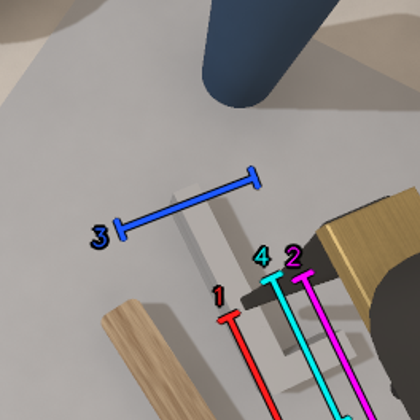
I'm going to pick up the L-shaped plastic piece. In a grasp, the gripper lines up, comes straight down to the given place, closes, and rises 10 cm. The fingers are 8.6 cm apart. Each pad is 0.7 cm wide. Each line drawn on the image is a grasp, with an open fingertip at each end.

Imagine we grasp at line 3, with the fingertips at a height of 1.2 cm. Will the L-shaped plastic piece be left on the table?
No.
